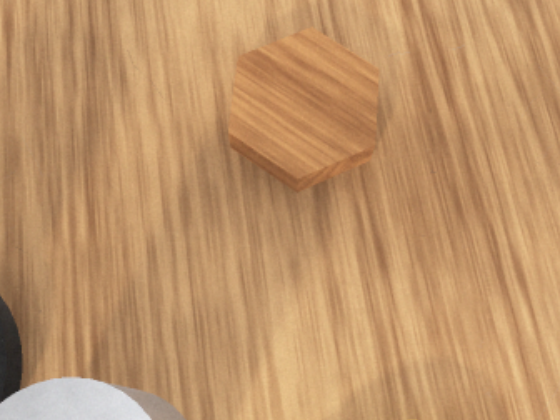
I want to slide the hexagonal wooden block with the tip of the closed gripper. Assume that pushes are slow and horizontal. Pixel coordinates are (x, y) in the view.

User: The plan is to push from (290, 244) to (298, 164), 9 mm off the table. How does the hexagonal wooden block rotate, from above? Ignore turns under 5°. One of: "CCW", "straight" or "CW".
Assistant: straight

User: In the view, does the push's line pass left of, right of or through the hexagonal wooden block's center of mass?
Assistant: Through it

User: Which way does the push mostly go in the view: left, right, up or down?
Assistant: up
